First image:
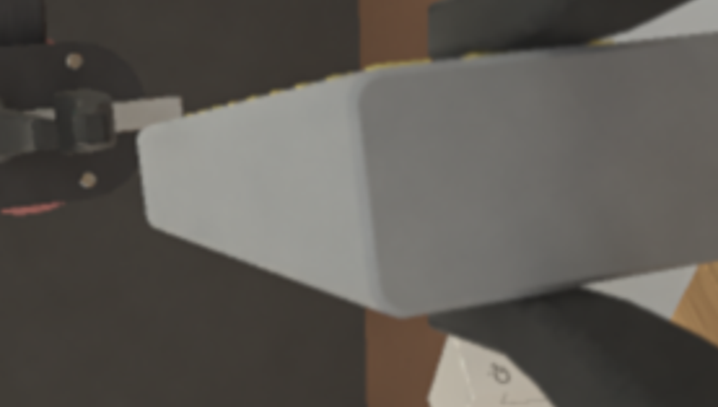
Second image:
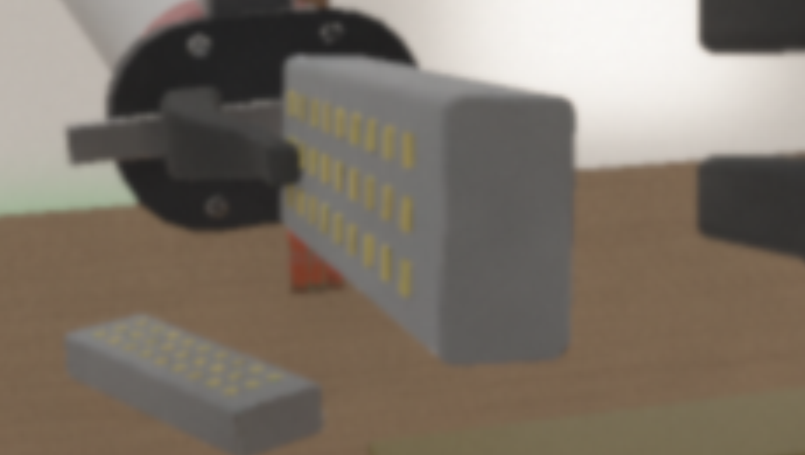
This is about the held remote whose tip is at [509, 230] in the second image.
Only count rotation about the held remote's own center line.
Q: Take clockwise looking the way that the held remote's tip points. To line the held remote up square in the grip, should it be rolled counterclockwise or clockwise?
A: Clockwise
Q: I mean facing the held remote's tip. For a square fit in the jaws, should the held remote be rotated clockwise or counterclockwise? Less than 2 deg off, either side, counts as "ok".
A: Counterclockwise
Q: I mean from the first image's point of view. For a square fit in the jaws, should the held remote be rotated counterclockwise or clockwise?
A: Clockwise
